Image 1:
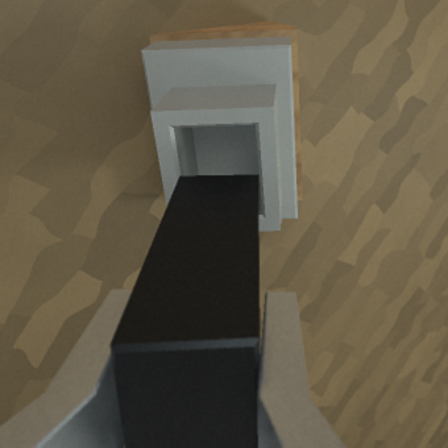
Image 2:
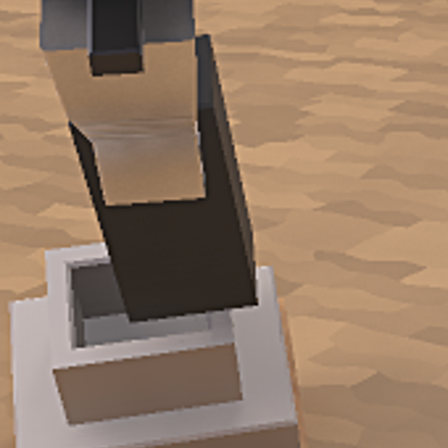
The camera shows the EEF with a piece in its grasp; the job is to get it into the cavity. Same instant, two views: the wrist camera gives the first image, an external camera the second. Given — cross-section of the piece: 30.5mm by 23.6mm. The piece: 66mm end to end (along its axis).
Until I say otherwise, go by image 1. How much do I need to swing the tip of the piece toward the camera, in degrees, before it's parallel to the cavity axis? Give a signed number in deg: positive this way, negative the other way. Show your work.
If it were straight, the piece would be seen about 35° from end-on
It's seen about 30° from end-on
Its tail end leans 35 - 30 = 5° toward the camera, so its tip points away from the camera
Answer: +5
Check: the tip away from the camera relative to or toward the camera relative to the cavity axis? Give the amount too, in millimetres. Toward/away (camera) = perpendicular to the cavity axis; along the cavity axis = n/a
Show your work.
Image 1: tip at (221, 218), cavity at (219, 174)
Image 2: tip at (193, 279), cavity at (138, 295)
Let g be the gap along the axis, d the offset away from image 1's camera, and s the offset to the right in image 1
s ≈ 4.5 mm
In image 1 it looks 12.8 mm out along the axis: 0.49 g + 0.87 d - 0.03 s = 12.8
In image 2 it looks 1.0 mm out along the axis: 0.61 g - 0.33 d + 0.72 s = 1.0
Solving: g = 3.4 mm, d = 13.0 mm
Answer: 13.0 mm away
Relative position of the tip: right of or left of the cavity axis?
right
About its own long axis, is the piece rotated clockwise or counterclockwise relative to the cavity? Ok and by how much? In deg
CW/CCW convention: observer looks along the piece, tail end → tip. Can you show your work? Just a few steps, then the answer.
Across its tip, its midline runs from (186, 219) to (256, 217)
Matched to the cavity, that would run from (186, 221) to (256, 215)
So it's rolled about 3° clockwise
Answer: 3 deg clockwise
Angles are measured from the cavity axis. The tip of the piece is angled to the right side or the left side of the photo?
It is angled to the left side.
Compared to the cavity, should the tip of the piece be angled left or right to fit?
Right.
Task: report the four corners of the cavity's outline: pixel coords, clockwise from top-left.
(172, 129), (255, 126), (262, 216), (186, 218)
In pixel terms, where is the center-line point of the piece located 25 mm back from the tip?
(213, 267)
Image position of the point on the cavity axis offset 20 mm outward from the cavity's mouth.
(207, 209)
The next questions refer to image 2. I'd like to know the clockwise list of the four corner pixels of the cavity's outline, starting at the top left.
(69, 265), (198, 247), (208, 327), (75, 346)
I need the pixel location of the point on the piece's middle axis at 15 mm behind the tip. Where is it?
(182, 237)
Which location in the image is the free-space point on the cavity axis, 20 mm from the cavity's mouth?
(127, 244)
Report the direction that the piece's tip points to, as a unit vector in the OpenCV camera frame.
[0.07, 0.66, 0.74]
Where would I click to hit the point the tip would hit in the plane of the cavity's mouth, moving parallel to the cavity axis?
(194, 288)
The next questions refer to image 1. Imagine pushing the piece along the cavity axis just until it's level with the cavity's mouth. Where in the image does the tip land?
(223, 212)
